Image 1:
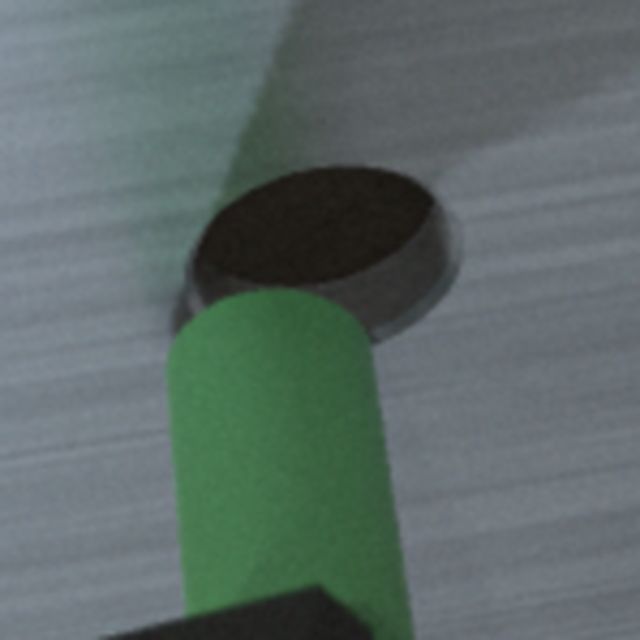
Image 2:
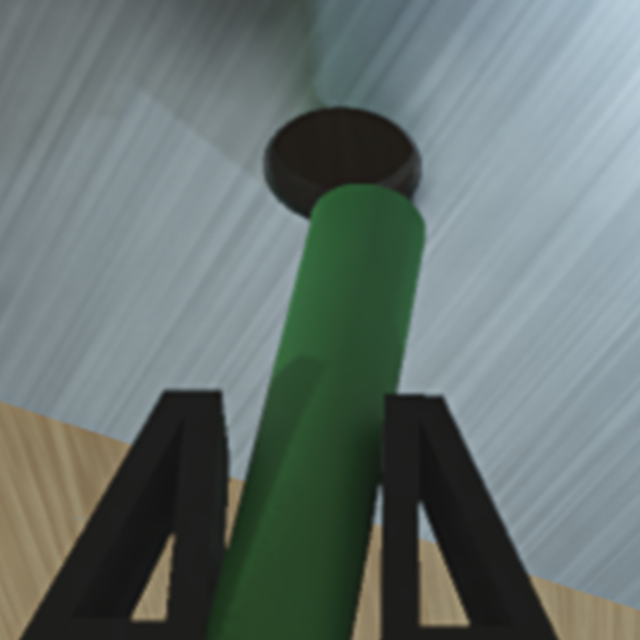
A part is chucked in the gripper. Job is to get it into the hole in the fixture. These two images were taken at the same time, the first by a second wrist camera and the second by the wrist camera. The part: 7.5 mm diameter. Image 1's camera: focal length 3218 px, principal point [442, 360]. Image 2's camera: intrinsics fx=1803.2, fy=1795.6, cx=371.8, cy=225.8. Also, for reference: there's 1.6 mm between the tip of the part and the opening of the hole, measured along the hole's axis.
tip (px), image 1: [269, 367]
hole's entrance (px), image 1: [325, 265]
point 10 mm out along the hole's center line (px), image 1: [373, 481]
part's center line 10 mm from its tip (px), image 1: [293, 568]
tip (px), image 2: [368, 227]
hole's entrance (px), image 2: [342, 168]
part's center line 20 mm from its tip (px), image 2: [316, 466]
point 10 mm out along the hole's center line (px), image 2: [338, 277]
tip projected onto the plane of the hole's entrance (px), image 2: [369, 210]
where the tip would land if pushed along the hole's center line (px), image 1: [263, 333]

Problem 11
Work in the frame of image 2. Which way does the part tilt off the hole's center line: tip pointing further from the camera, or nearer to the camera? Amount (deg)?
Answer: 0°

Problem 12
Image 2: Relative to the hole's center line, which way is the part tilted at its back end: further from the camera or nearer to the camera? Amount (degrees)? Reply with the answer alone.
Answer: 0°

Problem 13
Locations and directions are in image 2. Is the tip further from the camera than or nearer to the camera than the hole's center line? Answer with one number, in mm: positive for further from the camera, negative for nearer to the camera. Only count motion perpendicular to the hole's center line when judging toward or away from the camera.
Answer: 3.6

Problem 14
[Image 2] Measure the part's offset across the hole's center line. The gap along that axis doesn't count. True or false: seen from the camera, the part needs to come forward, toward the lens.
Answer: True

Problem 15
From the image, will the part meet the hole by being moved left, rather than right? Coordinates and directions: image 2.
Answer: Yes

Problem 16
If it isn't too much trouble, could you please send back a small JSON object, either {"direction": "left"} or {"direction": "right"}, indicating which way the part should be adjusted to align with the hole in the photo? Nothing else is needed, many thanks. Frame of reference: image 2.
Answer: {"direction": "left"}

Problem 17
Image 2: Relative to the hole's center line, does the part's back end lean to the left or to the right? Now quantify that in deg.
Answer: 8° left
